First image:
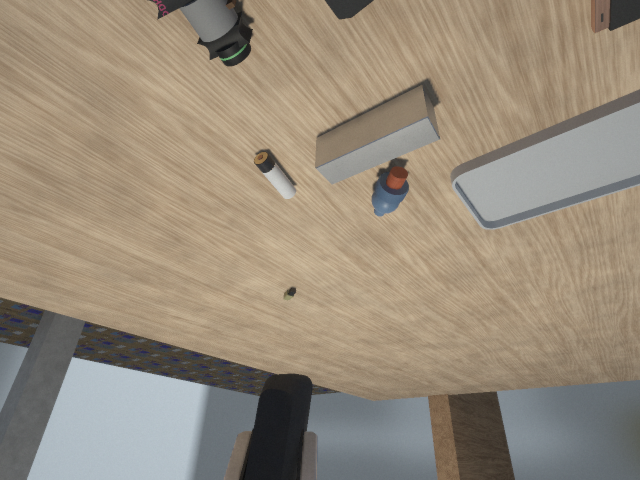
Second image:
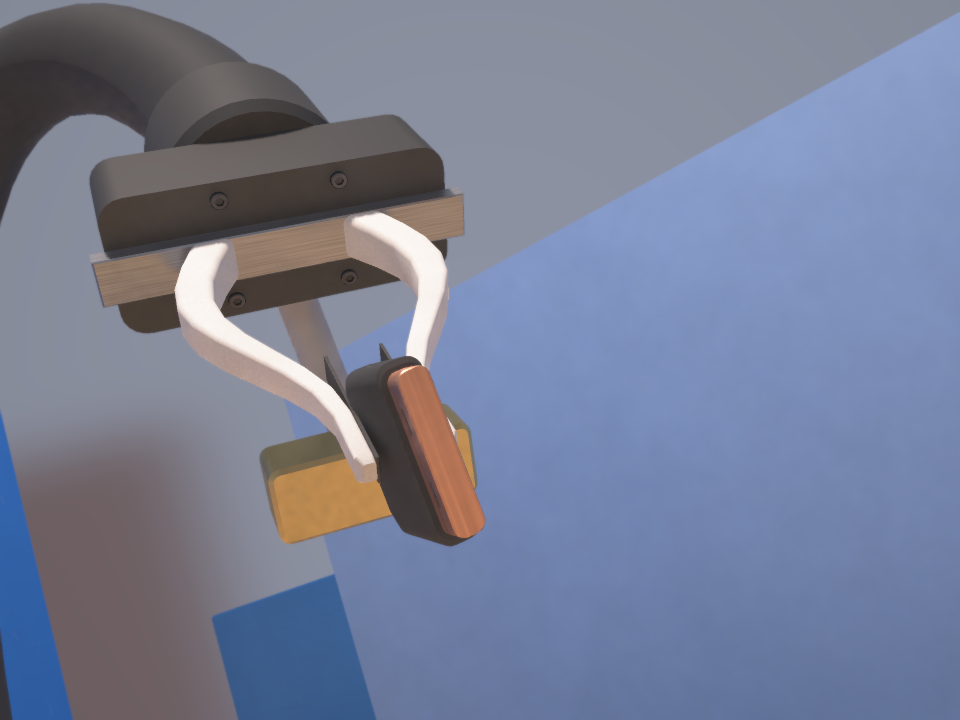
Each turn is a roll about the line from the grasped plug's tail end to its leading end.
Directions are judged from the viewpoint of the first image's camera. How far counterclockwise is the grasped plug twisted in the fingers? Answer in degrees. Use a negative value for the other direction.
-8

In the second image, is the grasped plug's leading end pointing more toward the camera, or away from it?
toward
